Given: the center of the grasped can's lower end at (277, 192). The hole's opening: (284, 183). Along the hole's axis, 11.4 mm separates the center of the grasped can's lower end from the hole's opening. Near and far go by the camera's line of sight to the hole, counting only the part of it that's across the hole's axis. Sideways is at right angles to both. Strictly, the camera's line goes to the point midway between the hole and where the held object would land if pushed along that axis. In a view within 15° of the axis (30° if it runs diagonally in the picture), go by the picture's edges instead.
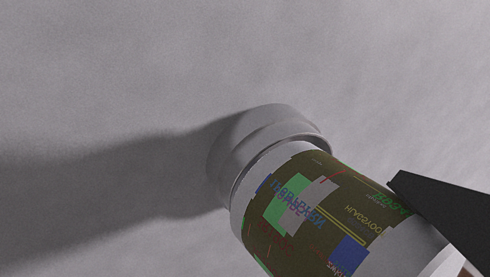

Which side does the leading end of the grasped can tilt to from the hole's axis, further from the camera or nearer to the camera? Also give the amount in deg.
1° further

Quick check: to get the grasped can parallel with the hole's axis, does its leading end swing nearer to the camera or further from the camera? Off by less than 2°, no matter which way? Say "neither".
neither

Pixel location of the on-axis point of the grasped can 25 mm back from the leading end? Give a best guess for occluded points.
(310, 220)

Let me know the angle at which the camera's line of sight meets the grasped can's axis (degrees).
56

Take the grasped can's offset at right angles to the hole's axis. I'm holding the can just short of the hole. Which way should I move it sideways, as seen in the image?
Right.

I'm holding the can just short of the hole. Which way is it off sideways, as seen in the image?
Left.

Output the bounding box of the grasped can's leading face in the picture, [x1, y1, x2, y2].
[231, 142, 317, 238]

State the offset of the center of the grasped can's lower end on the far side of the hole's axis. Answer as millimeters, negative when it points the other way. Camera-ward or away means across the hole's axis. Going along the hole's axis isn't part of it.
-14.7

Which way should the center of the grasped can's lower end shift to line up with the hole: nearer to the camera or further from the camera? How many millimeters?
14.7 mm further

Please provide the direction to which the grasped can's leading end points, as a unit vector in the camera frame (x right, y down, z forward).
[-0.57, -0.42, 0.71]

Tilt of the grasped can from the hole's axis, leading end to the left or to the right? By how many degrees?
10° left

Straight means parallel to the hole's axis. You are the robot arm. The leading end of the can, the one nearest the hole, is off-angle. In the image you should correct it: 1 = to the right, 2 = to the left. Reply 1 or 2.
1

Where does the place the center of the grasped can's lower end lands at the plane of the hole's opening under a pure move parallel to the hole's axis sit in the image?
(267, 178)
